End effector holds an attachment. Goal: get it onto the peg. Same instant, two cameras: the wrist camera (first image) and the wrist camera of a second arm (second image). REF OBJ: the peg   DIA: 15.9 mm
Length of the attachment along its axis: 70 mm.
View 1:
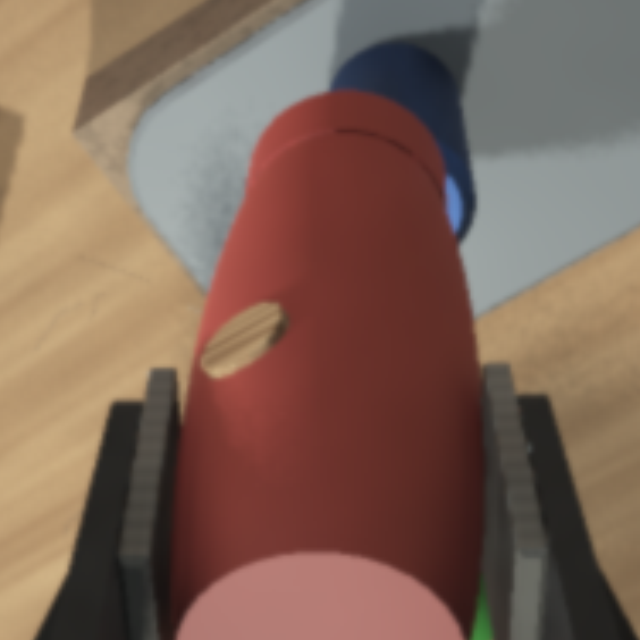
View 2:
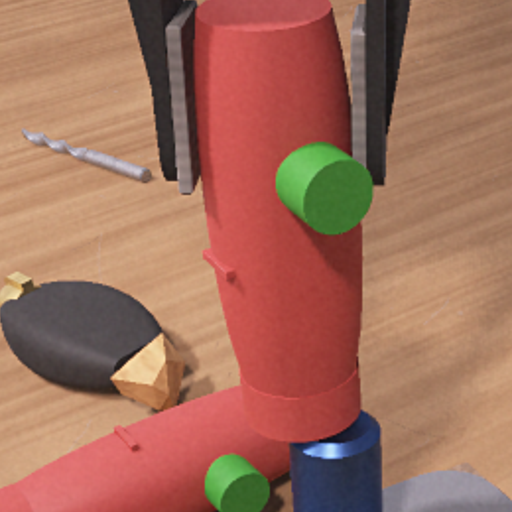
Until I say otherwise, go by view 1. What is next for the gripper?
Tilt the attachment's back end 2° to the near side, pivoting on its leading end. Move the attachment 5.4 mm right and 3.7 mm to the far side. Then guide it straight on.

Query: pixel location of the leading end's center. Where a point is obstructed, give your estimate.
(347,182)

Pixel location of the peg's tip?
(400,211)

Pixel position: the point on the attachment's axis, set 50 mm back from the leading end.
(330,481)

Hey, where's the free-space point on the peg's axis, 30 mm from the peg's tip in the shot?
(411,360)

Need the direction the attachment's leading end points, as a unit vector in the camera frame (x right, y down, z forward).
[0.01, -0.62, 0.79]

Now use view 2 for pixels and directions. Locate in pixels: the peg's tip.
(334,423)

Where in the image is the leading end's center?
(303,409)

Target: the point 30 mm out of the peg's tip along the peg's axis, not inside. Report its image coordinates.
(327,265)

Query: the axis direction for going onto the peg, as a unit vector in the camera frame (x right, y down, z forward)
[-0.02, 0.85, 0.53]

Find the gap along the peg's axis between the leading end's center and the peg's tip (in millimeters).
0.6 mm

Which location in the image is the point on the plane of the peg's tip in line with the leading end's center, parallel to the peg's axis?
(303,412)

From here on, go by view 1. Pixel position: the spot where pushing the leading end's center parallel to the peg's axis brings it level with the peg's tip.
(347,180)

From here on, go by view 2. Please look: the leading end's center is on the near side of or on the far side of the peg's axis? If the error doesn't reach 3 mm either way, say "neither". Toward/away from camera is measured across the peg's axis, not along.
Far side

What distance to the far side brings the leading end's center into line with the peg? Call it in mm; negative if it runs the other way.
-4.1

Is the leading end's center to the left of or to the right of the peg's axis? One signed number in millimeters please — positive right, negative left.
-5.1
